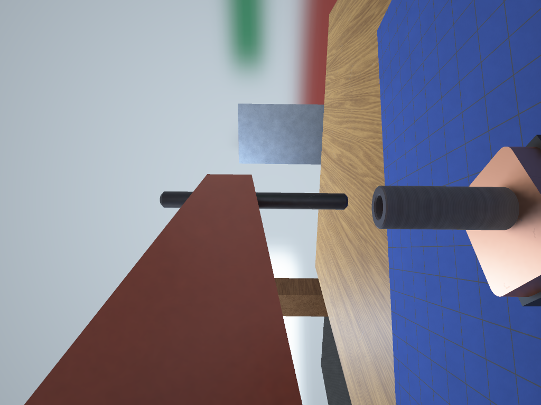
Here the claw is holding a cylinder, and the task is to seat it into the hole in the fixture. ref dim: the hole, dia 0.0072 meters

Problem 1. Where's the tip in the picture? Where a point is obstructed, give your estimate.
(346, 201)
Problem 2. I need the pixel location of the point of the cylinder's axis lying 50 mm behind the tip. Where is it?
(209, 200)
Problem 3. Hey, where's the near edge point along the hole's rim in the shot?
(382, 207)
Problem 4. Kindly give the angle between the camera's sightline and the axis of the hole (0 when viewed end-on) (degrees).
71°
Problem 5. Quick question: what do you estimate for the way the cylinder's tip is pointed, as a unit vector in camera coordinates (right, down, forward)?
[1.00, 0.01, 0.00]
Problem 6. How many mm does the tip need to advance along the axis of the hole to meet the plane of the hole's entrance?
4.9 mm
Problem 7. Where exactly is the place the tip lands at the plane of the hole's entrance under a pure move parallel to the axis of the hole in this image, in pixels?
(360, 201)
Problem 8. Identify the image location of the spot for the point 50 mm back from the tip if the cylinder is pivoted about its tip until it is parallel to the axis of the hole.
(209, 200)
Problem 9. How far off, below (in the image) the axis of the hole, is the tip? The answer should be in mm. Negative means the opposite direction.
-1.7
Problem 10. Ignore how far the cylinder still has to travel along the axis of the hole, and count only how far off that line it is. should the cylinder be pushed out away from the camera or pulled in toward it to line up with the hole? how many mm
pulled in toward the camera, 19.1 mm
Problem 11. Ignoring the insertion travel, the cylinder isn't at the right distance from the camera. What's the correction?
Bring it closer to the camera.
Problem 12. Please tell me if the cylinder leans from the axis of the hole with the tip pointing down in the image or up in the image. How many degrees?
0°
